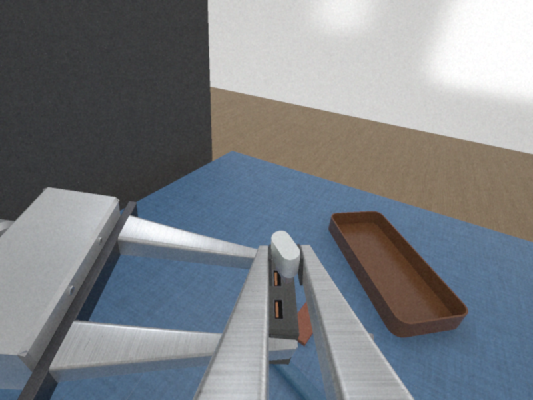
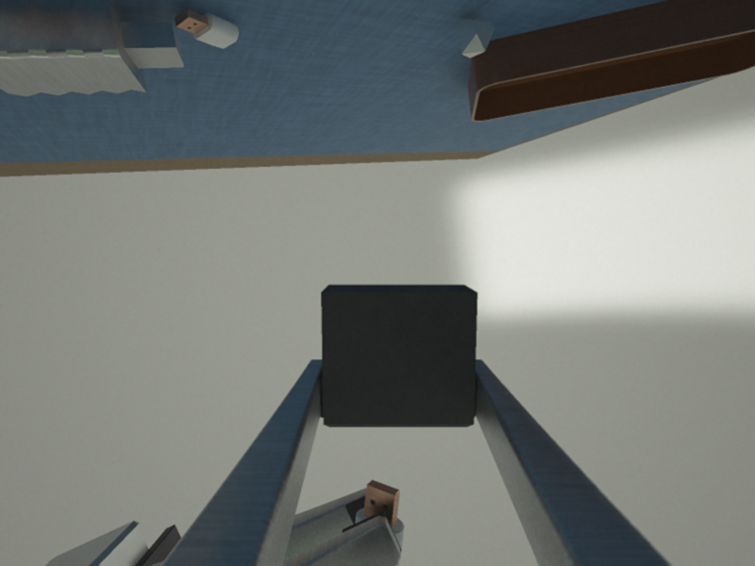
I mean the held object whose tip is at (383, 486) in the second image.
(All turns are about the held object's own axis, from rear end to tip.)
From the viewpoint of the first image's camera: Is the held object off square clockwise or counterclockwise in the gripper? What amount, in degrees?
28° counterclockwise
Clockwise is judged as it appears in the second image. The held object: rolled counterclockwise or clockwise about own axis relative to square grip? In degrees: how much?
28° clockwise
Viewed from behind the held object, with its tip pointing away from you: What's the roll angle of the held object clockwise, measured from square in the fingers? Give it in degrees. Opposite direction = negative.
-28
